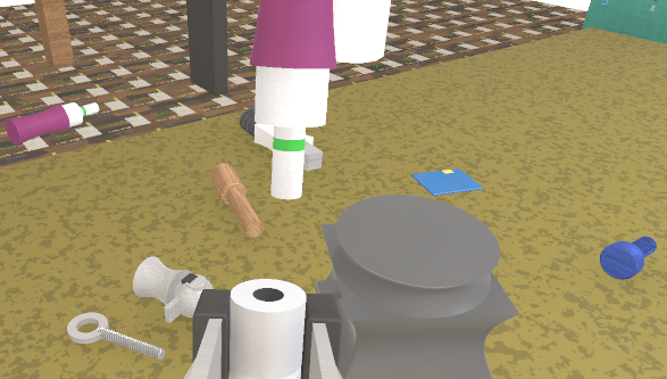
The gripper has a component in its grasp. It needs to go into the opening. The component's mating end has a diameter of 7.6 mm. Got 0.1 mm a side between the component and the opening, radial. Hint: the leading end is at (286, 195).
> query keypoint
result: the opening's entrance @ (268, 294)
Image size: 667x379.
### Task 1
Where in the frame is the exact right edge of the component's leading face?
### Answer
(301, 196)
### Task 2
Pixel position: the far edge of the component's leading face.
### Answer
(286, 191)
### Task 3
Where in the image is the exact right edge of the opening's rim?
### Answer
(283, 295)
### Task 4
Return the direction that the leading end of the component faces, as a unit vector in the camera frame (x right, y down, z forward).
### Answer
[-0.03, 0.93, 0.37]
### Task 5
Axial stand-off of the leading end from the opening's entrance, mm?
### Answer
24 mm
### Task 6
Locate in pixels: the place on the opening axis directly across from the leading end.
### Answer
(272, 202)
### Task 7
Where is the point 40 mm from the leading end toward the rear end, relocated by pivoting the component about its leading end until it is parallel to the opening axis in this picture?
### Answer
(295, 19)
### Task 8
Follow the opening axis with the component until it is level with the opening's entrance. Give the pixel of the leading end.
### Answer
(281, 283)
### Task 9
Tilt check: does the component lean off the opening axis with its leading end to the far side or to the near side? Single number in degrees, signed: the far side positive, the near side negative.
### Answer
-1
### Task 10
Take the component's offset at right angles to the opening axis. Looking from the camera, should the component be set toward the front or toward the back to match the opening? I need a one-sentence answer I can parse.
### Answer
It should be set toward the front.
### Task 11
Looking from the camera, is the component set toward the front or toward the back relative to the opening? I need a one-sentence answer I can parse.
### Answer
It is set toward the back.
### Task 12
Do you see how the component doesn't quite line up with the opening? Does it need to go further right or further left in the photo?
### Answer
It needs to go further left.
